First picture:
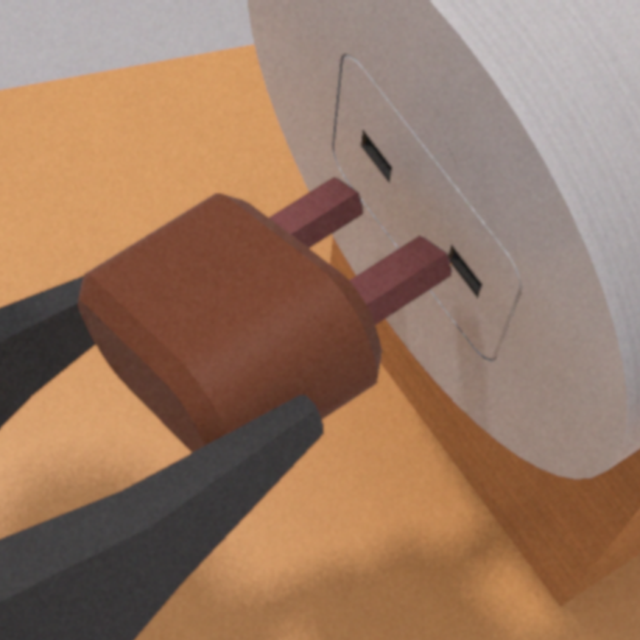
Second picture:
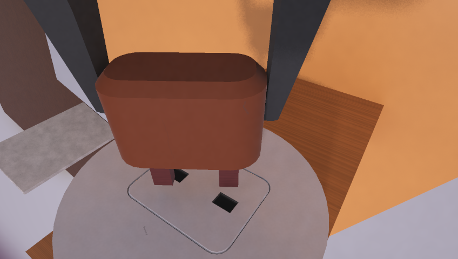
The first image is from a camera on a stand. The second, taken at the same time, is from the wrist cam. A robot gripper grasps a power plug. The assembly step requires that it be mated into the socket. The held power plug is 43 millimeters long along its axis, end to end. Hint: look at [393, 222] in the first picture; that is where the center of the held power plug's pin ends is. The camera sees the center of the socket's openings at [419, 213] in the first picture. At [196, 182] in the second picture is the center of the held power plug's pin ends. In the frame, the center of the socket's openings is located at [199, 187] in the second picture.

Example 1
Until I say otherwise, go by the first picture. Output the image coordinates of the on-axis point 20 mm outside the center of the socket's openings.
[305, 283]
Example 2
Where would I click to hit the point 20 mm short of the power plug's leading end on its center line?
[279, 295]
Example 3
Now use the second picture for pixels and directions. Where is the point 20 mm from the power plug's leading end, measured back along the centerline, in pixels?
[191, 138]
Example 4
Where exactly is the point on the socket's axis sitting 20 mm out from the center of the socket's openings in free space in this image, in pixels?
[197, 146]
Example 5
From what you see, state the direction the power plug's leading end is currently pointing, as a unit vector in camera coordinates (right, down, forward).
[0.01, 0.76, 0.65]
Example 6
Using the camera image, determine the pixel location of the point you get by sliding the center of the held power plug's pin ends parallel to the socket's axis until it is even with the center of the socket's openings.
[197, 190]
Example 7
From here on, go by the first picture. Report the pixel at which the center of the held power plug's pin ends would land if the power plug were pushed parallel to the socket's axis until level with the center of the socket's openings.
[419, 206]
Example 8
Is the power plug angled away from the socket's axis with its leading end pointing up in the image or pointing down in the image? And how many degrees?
1 deg up
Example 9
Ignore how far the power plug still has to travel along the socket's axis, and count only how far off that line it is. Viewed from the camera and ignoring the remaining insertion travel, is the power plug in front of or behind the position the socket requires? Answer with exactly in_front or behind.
in_front
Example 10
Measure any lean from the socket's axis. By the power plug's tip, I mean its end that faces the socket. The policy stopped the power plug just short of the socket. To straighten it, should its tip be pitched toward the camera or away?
Its tip should be pitched toward the camera.
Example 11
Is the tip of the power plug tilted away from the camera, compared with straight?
Yes
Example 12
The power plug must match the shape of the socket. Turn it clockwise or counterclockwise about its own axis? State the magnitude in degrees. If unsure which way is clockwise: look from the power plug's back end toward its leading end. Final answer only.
32 deg clockwise
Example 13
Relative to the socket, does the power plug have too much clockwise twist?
No.
